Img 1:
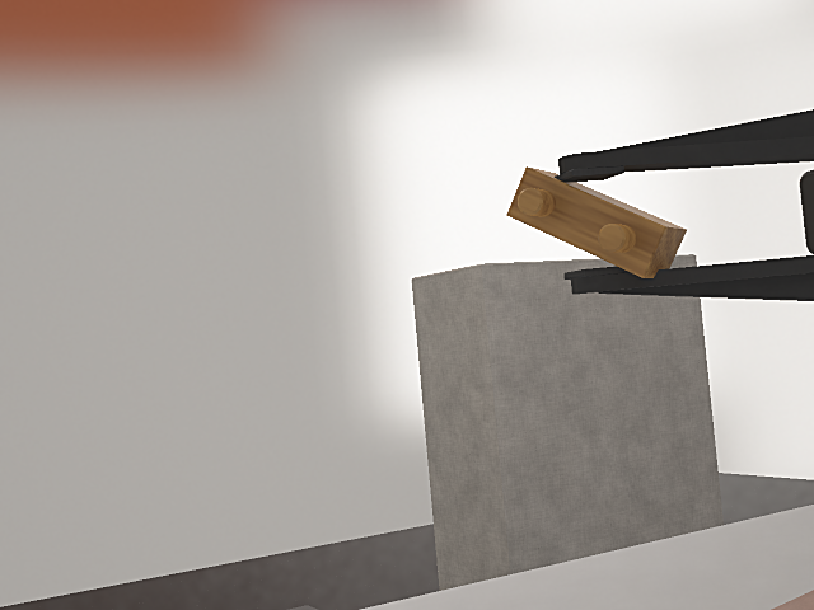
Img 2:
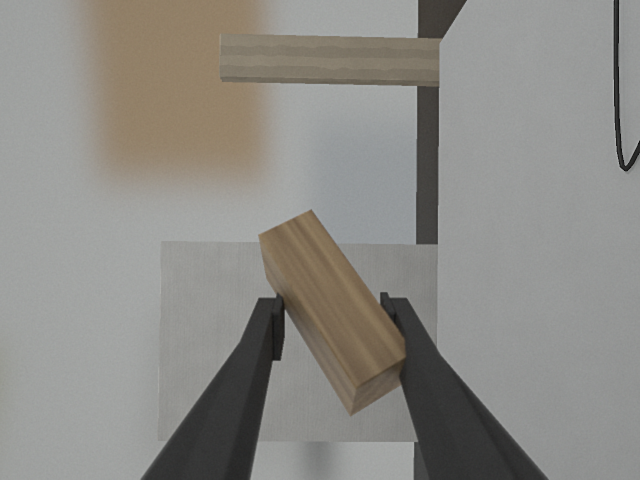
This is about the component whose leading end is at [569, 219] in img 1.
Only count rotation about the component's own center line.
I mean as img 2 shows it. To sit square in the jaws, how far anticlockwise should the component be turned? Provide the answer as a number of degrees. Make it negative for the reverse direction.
-31

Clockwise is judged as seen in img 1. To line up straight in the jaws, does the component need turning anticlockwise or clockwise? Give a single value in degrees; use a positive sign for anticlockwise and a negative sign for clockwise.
+31

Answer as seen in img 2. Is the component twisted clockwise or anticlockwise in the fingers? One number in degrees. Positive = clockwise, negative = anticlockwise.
-31

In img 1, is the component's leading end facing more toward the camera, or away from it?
toward
